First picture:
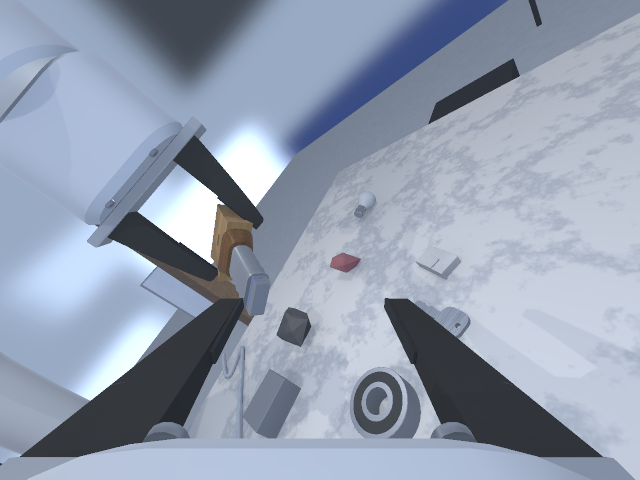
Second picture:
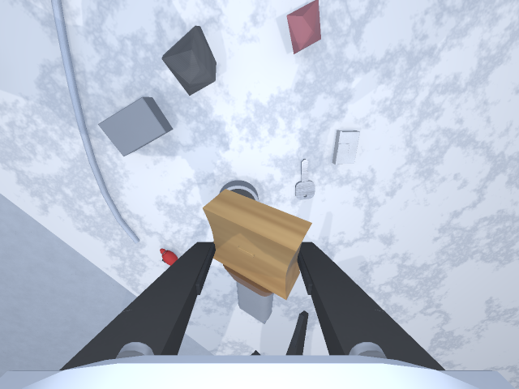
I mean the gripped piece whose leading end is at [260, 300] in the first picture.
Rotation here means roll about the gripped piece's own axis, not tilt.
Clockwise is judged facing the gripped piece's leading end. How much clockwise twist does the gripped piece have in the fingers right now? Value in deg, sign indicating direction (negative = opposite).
-31

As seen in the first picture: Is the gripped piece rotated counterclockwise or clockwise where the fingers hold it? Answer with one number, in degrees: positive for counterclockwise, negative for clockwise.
31

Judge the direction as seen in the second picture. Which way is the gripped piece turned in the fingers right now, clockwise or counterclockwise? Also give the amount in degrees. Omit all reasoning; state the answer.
31° clockwise
